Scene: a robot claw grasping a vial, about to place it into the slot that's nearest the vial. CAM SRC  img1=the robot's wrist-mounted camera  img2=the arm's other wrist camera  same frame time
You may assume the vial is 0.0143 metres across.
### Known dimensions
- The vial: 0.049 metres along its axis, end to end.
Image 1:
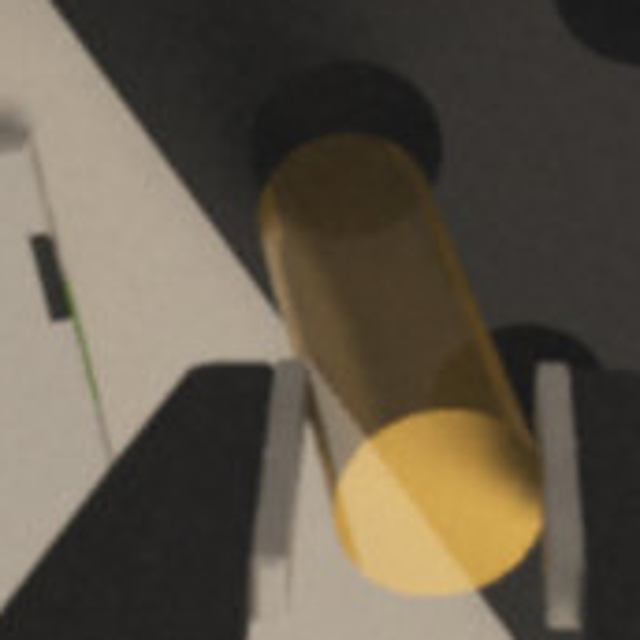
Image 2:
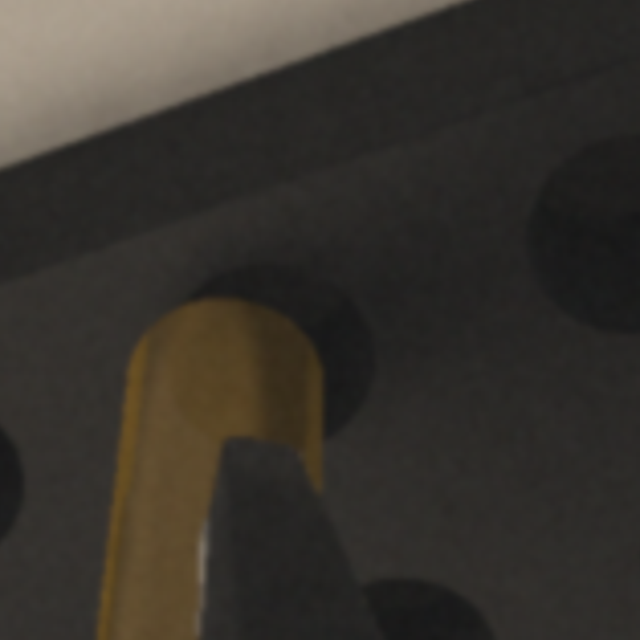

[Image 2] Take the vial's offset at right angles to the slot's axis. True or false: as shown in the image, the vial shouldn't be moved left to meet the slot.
True
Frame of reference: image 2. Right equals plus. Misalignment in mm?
-3.2 mm
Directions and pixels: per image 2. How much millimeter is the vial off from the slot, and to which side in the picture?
3.2 mm to the left
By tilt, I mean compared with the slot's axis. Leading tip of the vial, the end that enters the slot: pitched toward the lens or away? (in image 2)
Toward the lens
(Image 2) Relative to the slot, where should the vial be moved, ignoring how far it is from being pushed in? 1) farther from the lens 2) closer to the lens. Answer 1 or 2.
1
